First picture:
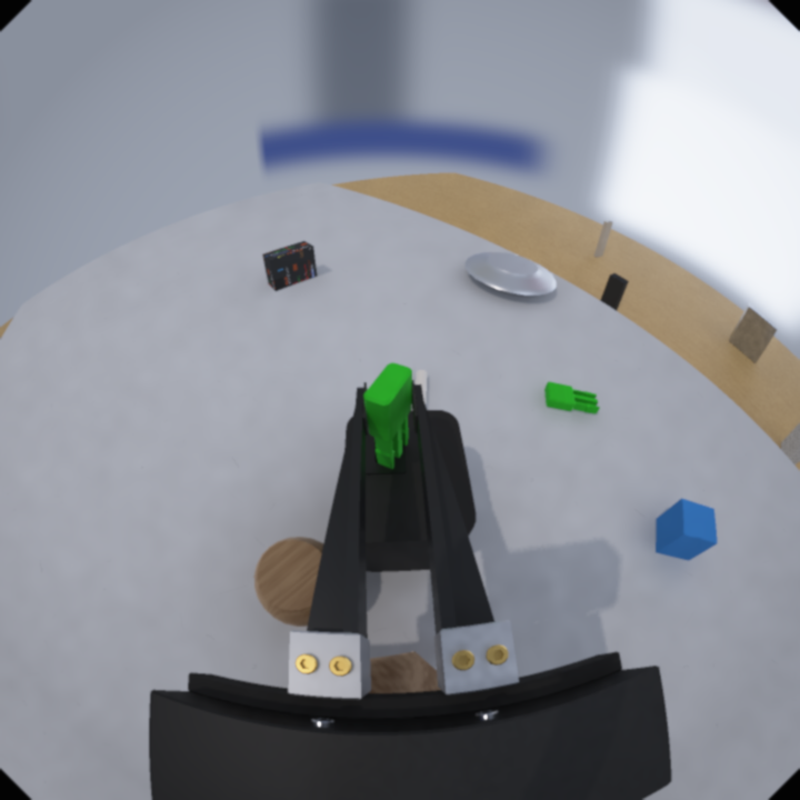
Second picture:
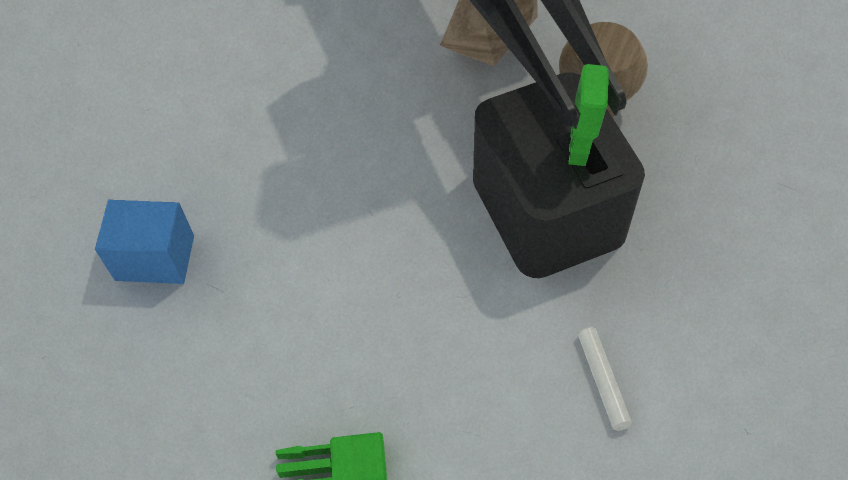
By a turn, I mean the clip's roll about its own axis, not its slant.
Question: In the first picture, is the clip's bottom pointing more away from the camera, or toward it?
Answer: away

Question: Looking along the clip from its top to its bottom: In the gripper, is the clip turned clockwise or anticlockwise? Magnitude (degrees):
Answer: 29° clockwise

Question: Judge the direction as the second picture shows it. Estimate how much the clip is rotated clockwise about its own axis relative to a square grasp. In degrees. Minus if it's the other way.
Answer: 29

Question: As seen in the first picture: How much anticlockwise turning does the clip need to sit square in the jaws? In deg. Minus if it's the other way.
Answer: 29

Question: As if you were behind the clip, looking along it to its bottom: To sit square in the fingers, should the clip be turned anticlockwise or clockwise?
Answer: anticlockwise
